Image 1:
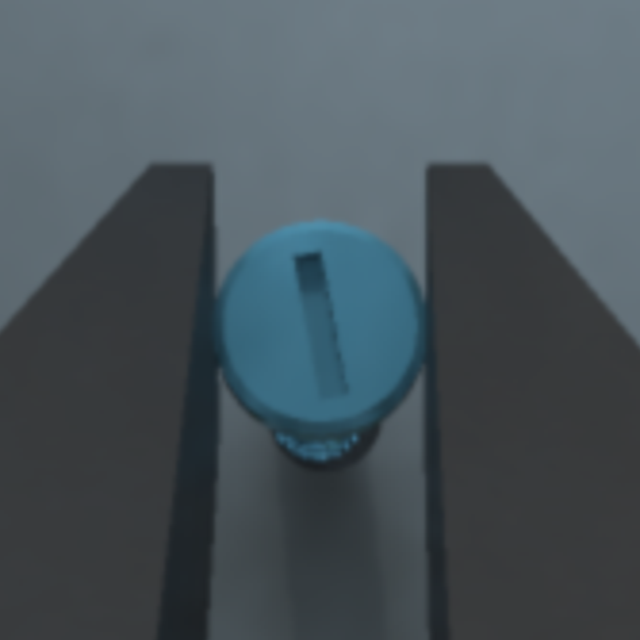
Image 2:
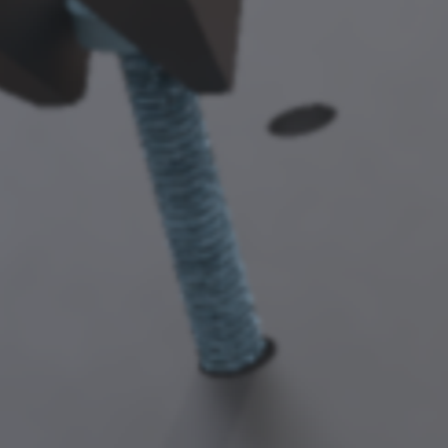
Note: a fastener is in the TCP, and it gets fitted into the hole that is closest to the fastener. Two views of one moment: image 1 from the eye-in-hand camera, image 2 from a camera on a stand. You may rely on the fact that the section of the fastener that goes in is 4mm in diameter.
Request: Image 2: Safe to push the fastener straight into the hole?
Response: Yes. It's lined up and straight, so guide it straight in.
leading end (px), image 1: (318,414)
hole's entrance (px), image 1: (325,415)
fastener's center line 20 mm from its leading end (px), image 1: (320,344)
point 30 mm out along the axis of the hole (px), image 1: (315,275)
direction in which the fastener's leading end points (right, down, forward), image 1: [-0.02, 0.13, 0.99]
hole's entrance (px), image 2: (237,356)
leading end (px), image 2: (232,353)
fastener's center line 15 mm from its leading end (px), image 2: (171,128)
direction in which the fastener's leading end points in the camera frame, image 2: [0.23, 0.91, 0.33]
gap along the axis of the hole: 0.2 mm
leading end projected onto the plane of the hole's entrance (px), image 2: (232,356)
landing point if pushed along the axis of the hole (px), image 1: (318,415)
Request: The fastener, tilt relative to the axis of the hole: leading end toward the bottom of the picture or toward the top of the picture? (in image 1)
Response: up
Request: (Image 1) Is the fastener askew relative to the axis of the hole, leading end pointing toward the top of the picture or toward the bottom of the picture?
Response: up
